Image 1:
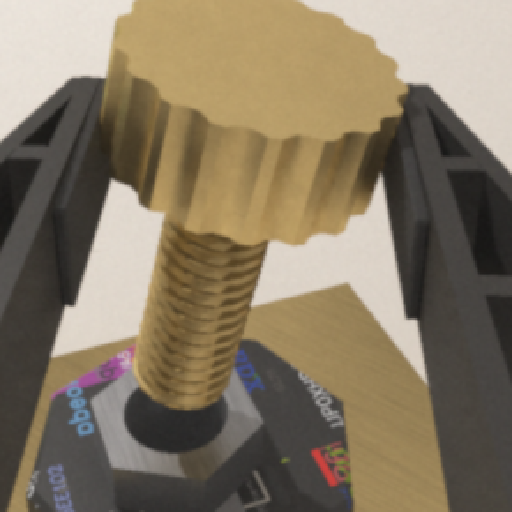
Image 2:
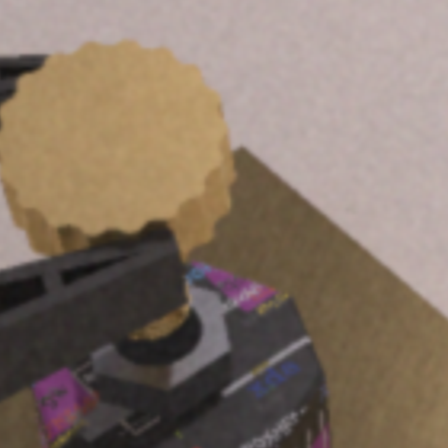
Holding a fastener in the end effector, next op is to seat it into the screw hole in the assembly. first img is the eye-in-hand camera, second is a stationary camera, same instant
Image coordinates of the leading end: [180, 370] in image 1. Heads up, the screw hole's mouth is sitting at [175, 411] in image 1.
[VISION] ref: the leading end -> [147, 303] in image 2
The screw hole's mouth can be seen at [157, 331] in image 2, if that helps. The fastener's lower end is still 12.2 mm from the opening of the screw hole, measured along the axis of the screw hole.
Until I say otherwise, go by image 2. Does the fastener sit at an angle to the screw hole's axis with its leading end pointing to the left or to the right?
right
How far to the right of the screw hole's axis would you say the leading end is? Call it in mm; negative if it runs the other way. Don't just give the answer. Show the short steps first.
Leading end at [147, 303], screw hole at [157, 331]
Gap along the axis ≈ 12.2 mm
Pushed straight in, it lands at [152, 337]
Its miss has a component of 5.1 px to the left
Scale that way ≈ 4.35 px/mm
Offset = 5.1 / 4.35 = 1.2 mm
Answer: -1.2
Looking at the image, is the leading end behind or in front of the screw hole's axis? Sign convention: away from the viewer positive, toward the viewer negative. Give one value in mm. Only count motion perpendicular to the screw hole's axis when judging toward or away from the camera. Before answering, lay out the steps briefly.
Image 2: leading end at [147, 303], screw hole at [157, 331]
Image 1: leading end at [180, 370], screw hole at [175, 411]
Let g be the gap along the axis, d the offset away from image 2's camera, and s the offset to the right in image 2
s ≈ -1.2 mm
In image 2 it looks 6.8 mm out along the axis: 0.65 g + 0.76 d = 6.8
In image 1 it looks 1.2 mm across the axis (right is positive): -0.97 d + 0.25 s = 1.2
Solving: g = 12.3 mm, d = -1.5 mm
Answer: -1.5
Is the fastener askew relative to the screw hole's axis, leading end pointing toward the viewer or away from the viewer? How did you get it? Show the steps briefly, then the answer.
If it were straight, the fastener would be seen about 41° from end-on
It's seen about 29° from end-on
Its upper end leans 41 - 29 = 12° toward the viewer, so its leading end points away from the viewer
Answer: away
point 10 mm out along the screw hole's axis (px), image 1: [174, 374]
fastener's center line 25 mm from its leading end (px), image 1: [204, 276]
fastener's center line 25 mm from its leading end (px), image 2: [136, 249]
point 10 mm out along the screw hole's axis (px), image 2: [153, 303]
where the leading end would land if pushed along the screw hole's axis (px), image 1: [181, 416]
